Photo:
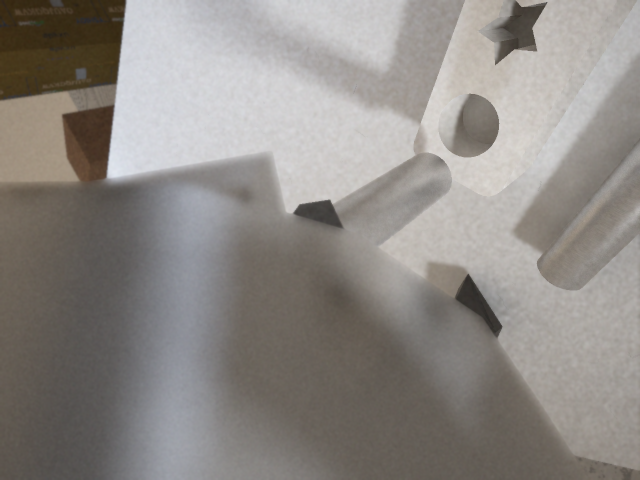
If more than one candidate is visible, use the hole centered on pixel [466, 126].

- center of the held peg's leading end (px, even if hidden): [430, 175]
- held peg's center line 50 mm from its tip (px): [365, 219]
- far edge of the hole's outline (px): [441, 141]
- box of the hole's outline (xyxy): [438, 93, 499, 157]
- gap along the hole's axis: 19 mm
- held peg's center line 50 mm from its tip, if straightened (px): [364, 213]
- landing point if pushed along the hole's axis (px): [449, 164]
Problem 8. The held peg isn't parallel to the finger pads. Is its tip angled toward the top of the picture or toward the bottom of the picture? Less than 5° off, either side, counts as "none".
none
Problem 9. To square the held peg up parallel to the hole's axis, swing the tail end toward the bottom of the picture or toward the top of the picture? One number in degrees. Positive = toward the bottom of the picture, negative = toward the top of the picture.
-3
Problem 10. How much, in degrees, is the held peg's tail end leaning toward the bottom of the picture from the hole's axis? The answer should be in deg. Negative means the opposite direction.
+3
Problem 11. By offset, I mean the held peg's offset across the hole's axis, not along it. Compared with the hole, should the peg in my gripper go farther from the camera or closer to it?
It should go closer to the camera.
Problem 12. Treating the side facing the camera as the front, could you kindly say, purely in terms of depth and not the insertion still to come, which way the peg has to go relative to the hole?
Toward the front
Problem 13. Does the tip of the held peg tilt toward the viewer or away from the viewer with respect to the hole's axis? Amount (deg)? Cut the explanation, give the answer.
toward, 1°
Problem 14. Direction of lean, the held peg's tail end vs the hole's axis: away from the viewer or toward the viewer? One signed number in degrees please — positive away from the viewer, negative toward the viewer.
+1
